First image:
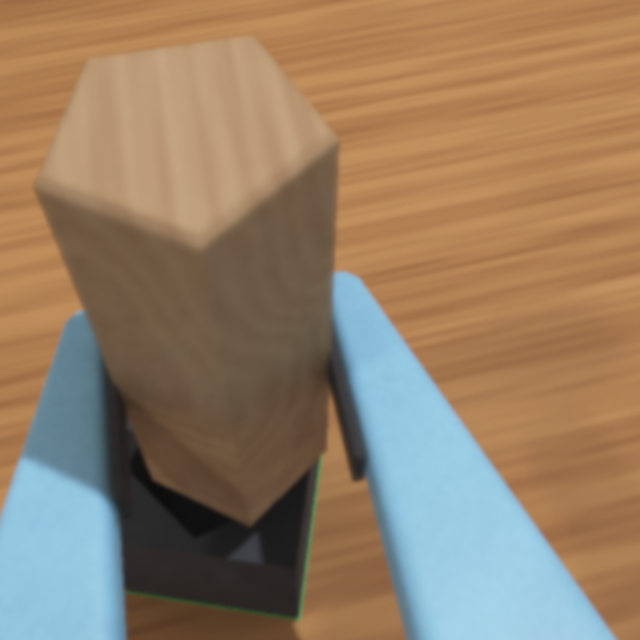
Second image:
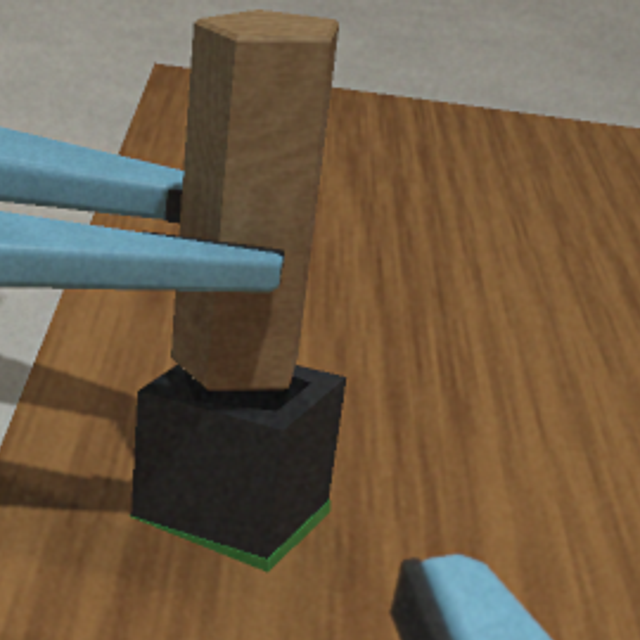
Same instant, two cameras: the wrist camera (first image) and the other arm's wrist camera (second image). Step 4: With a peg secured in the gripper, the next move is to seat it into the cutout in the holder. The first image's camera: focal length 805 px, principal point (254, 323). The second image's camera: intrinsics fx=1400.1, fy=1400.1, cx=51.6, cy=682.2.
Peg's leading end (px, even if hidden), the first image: (236, 441)
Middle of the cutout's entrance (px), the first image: (213, 452)
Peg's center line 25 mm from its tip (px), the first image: (221, 353)
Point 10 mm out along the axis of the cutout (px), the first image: (206, 423)
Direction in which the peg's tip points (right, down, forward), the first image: [0.06, 0.55, 0.83]
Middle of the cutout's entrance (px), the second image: (243, 383)
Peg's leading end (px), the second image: (237, 368)
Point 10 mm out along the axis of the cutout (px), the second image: (248, 335)
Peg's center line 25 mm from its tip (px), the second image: (250, 241)
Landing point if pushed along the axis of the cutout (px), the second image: (235, 391)
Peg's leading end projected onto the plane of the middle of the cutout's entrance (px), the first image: (239, 454)

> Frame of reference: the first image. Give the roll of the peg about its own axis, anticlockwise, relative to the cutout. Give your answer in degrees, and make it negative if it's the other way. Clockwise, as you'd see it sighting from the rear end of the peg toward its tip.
18

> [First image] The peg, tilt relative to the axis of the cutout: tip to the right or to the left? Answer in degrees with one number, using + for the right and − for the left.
0

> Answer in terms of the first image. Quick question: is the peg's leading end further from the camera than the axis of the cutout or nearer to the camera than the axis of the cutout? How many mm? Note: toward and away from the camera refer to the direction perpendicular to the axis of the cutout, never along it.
1 mm nearer

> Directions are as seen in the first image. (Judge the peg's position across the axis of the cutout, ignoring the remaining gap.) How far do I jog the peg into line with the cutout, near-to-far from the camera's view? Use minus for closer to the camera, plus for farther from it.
+1 mm
